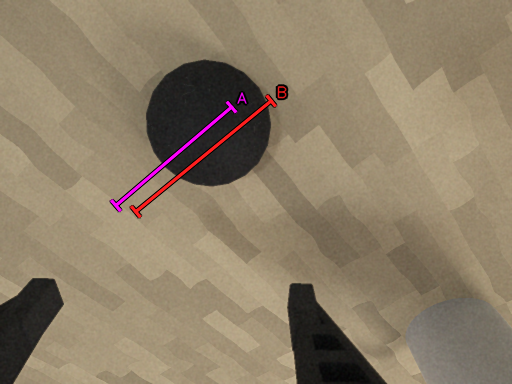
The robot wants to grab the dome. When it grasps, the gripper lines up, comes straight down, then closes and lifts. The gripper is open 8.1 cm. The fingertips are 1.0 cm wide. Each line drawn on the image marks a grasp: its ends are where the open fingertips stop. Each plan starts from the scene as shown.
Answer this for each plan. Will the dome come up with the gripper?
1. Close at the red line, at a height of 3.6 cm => No.
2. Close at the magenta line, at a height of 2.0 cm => No.
